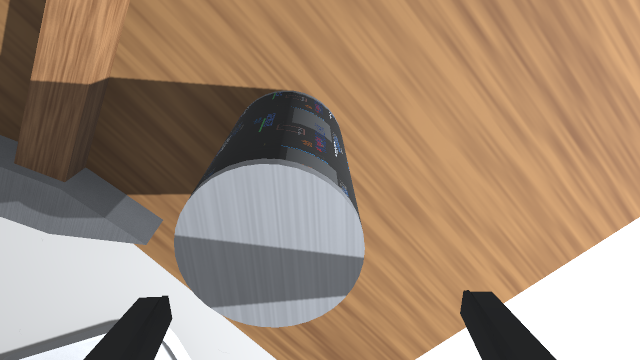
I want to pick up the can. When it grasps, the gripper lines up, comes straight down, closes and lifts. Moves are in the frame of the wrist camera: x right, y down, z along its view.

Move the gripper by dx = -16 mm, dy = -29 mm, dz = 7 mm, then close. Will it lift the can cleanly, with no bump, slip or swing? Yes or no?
Yes

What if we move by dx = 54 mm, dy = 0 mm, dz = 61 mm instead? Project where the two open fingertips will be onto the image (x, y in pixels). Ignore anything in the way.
[330, 267] and [531, 264]

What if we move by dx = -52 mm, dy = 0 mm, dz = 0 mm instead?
[11, 306] and [303, 301]

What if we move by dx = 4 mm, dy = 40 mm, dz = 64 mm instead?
[226, 350] and [425, 346]
